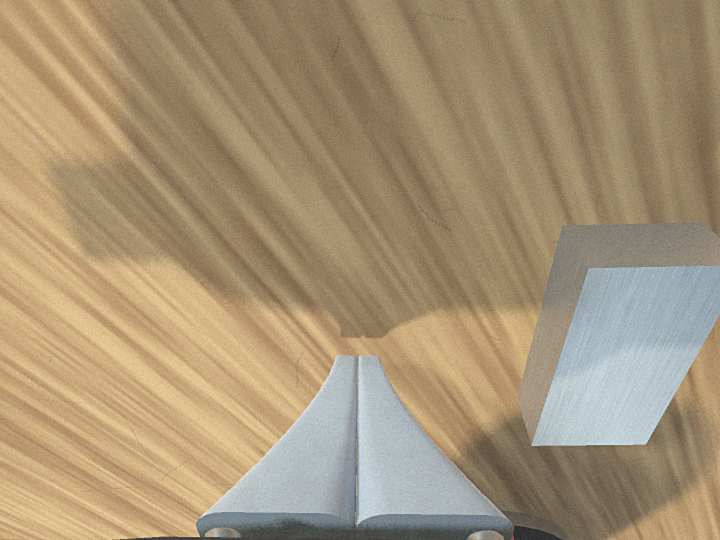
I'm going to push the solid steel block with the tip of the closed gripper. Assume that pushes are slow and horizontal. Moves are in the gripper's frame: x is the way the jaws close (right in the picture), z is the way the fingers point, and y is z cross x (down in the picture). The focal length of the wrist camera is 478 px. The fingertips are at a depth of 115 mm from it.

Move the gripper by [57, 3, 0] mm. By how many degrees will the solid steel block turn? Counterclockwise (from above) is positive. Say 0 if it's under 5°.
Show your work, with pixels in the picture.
The push goes from [358, 362] to [592, 372].
In the picture, it goes mostly right.
The center of mass is at [608, 345].
The push's line passes below the center of mass.
Pushing right, below the center of mass, turns it counterclockwise.
Answer: 30
